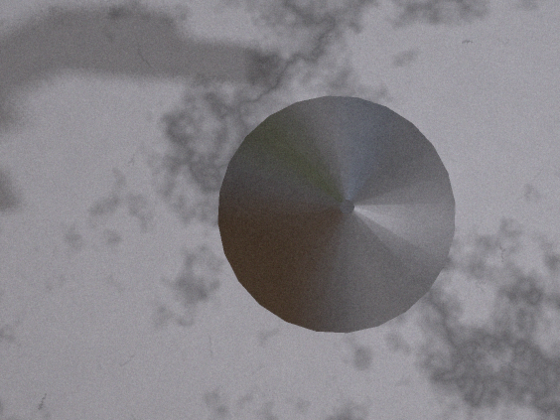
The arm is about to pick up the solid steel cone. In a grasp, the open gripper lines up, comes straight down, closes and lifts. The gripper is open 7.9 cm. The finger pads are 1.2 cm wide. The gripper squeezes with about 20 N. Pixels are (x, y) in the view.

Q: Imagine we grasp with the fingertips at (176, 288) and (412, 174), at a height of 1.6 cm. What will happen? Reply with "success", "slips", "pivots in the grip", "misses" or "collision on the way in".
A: slips
